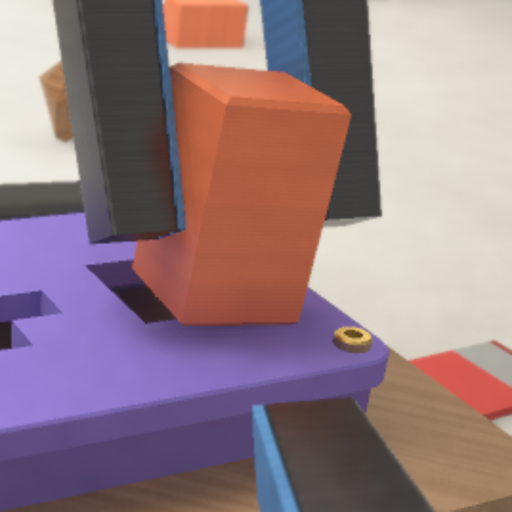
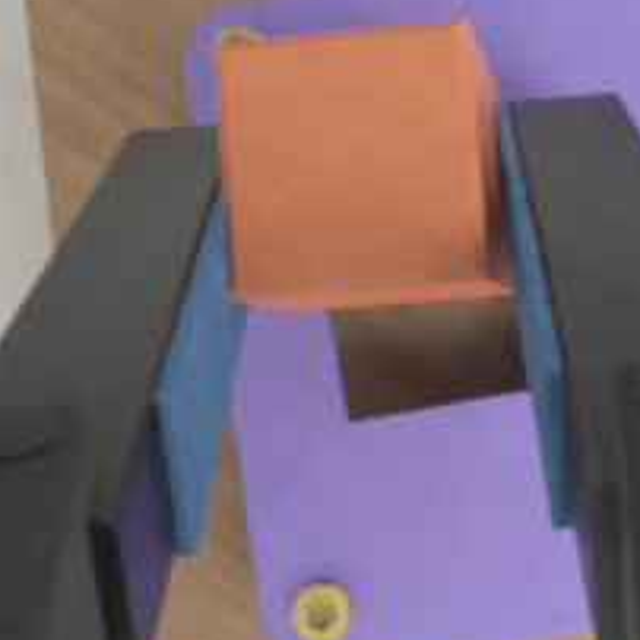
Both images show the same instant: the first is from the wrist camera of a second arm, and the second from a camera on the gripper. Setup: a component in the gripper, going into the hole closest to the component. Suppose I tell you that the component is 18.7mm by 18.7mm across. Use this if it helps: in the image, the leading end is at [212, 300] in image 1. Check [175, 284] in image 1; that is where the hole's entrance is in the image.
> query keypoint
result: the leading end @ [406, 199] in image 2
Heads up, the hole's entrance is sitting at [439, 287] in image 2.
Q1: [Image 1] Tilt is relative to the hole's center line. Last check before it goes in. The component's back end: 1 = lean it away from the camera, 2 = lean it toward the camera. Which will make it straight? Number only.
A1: 2

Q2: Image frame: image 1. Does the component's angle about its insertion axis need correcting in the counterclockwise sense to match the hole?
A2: Yes.

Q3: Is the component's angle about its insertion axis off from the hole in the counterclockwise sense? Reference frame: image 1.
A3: No.

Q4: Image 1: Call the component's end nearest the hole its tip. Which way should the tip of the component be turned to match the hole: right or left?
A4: Right

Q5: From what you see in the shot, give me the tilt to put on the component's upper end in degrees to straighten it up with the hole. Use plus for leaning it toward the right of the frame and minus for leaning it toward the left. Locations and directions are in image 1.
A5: -5°

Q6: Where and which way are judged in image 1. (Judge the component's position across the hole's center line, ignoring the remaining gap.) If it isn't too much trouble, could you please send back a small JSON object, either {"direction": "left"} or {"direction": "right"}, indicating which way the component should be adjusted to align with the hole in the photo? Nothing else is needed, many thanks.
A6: {"direction": "left"}

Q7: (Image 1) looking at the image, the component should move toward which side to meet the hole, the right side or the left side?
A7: the left side

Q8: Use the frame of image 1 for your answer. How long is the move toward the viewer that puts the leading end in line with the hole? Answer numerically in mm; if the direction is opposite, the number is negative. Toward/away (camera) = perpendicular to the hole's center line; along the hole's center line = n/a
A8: -6.2

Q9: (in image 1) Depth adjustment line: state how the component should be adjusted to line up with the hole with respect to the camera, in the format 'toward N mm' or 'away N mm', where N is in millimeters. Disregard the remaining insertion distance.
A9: away 6.2 mm
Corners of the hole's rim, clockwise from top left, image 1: [84, 265], [200, 251], [269, 305], [145, 323]
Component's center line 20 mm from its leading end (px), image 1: [240, 170]
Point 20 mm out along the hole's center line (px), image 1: [188, 159]
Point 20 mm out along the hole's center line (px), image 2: [435, 274]
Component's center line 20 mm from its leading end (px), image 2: [372, 175]
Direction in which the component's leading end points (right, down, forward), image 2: [0.14, 0.21, 0.97]
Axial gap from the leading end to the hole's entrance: 1.1 mm
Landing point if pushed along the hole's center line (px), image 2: [406, 200]
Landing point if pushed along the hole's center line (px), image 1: [211, 306]
